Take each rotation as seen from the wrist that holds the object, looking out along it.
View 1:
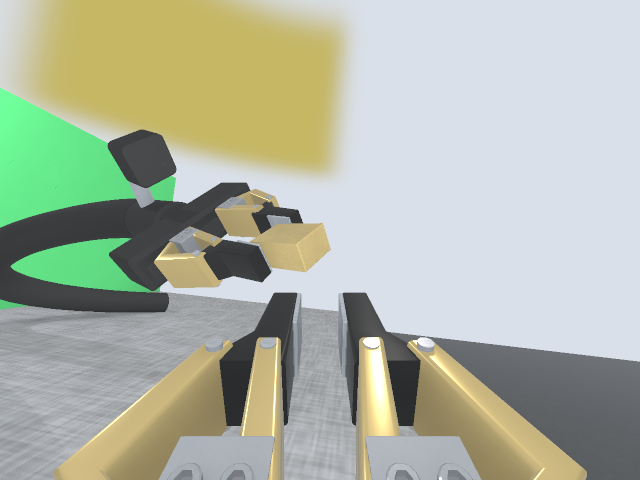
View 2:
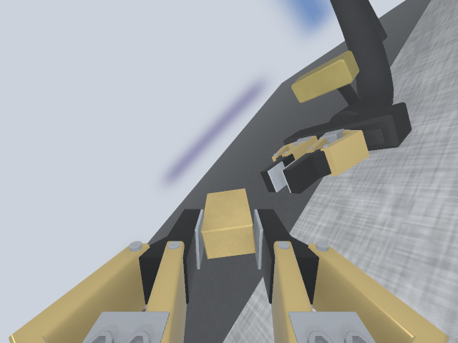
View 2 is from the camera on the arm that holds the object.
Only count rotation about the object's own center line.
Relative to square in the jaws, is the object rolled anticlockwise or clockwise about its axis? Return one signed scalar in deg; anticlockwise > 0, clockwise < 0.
8.4
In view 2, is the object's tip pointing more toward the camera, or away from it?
Away
